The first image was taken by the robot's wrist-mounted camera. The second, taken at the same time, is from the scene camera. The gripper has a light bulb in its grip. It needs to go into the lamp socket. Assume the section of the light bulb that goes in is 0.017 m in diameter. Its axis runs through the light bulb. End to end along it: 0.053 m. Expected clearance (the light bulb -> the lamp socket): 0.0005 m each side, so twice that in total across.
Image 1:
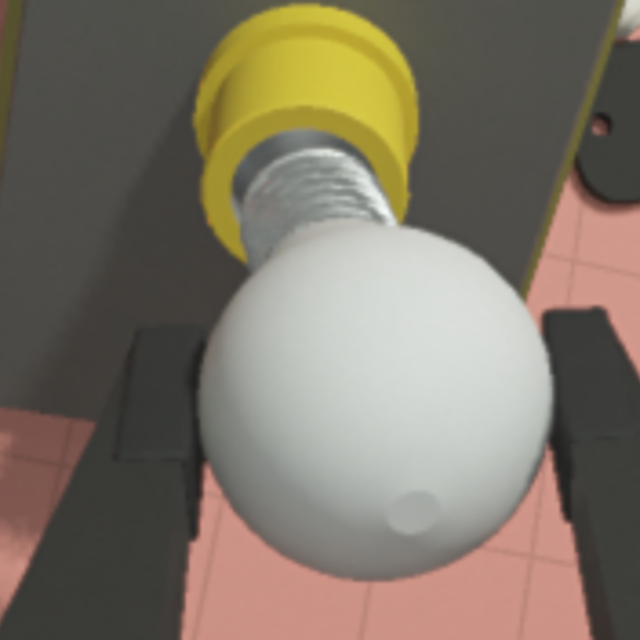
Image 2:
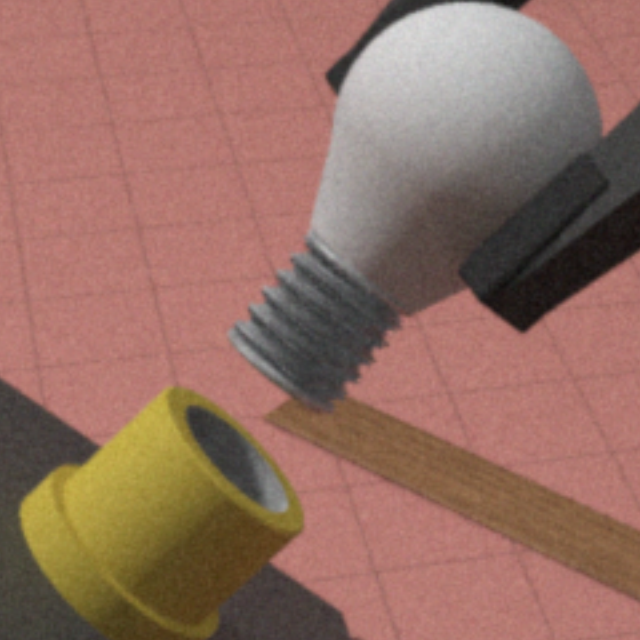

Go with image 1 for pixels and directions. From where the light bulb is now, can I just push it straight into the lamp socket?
No. Tilt the light bulb's back end 10 degrees to the left, pivoting on its leading end. Shift the light bulb 0.8 mm to the left and 4.8 mm further from the camera. Then guide it straight in.

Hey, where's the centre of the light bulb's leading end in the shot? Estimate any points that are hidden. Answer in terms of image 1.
(311, 211)

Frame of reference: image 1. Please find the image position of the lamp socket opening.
(305, 195)

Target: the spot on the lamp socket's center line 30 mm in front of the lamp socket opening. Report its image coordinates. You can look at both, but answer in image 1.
(301, 339)

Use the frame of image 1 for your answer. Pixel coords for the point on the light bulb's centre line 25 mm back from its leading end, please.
(352, 332)

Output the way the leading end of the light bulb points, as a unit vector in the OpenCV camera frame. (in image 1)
[-0.23, -0.48, 0.84]

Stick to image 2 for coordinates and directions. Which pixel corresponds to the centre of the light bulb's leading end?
(278, 375)

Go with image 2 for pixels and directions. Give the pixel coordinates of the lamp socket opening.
(236, 458)

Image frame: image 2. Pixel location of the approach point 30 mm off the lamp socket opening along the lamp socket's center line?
(408, 299)

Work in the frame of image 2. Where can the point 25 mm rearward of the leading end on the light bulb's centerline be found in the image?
(405, 217)

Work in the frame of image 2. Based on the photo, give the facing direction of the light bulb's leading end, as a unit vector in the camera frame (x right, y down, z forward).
[-0.64, 0.77, 0.09]

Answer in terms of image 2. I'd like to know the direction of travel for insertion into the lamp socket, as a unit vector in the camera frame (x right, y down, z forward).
[-0.74, 0.65, 0.18]

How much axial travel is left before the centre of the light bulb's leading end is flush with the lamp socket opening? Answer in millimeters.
12.0 mm

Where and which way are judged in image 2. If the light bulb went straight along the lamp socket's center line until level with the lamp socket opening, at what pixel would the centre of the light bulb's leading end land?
(209, 439)

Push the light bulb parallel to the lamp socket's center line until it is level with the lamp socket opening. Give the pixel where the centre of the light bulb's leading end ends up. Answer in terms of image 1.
(312, 159)

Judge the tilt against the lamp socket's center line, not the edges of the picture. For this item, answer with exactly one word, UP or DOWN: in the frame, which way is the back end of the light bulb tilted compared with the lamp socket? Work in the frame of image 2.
UP
